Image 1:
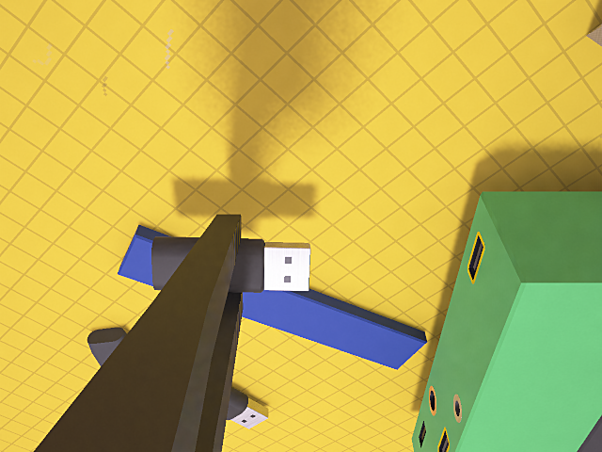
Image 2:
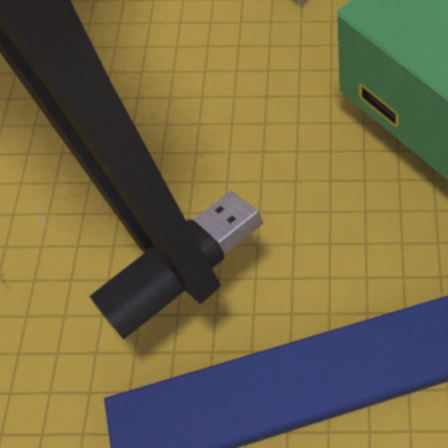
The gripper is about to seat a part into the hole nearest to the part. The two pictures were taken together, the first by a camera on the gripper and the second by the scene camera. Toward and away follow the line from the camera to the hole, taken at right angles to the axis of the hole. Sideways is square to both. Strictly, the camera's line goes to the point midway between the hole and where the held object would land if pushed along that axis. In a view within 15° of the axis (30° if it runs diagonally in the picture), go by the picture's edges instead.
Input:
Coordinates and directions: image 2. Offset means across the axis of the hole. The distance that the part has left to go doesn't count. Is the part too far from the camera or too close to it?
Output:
Too close to the camera, by 3.2 mm.

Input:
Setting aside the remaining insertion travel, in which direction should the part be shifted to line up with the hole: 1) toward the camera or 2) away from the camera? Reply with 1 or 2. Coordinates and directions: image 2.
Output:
2

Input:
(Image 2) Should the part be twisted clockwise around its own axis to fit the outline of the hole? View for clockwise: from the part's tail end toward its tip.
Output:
yes

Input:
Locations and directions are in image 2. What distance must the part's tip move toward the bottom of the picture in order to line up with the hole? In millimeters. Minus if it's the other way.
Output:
1.7

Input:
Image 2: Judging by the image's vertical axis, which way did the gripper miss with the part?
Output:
Up

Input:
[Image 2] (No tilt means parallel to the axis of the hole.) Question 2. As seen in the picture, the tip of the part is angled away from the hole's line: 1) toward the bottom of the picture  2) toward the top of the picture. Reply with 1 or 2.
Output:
1
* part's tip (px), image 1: (309, 266)
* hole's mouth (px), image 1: (475, 258)
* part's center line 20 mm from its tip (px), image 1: (233, 265)
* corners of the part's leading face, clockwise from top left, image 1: (310, 242), (310, 248), (309, 291), (308, 284)
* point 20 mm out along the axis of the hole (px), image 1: (401, 258)
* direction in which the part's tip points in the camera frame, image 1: [1.00, 0.02, 0.03]
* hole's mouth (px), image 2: (378, 105)
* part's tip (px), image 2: (247, 206)
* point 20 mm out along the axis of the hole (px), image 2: (323, 151)
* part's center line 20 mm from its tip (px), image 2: (179, 259)
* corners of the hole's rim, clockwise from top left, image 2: (361, 86), (396, 114), (395, 124), (361, 97)
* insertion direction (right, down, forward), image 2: [0.71, -0.58, 0.40]
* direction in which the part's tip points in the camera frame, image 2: [0.73, -0.56, 0.39]
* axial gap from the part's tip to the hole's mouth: 44.9 mm
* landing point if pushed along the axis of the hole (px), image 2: (378, 96)
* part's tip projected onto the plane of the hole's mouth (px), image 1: (479, 266)

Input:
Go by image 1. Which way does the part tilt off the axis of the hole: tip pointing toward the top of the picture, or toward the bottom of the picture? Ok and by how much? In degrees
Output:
1° down

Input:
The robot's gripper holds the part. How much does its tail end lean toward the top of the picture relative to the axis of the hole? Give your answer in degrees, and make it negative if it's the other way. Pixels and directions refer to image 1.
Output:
1
